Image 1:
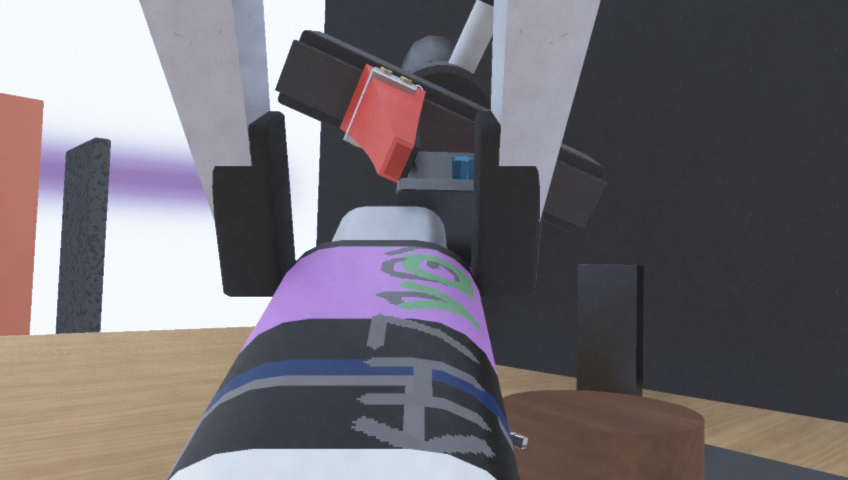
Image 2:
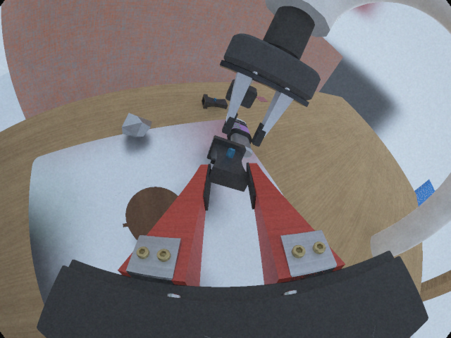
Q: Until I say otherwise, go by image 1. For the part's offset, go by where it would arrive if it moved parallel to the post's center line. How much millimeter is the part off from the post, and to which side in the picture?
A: 15 mm to the right
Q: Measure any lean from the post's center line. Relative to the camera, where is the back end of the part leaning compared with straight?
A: Toward the camera
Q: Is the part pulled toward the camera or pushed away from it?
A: pushed
